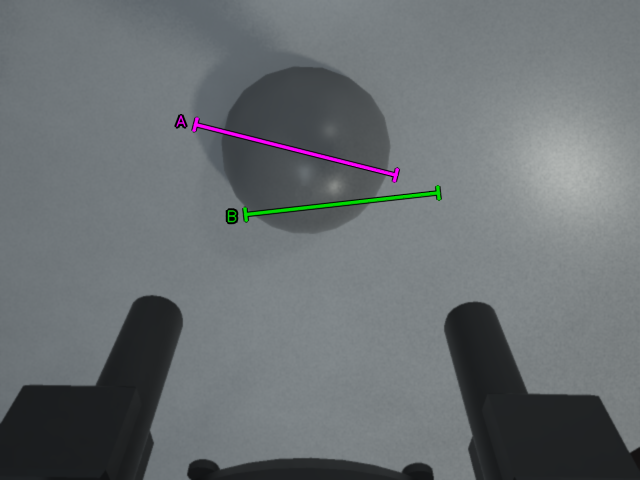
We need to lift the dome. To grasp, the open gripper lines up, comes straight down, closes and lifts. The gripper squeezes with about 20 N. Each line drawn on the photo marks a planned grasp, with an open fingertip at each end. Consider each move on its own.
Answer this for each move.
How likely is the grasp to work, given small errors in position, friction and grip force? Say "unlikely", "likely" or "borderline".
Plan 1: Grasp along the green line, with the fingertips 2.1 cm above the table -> unlikely
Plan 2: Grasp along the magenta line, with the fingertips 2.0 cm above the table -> unlikely
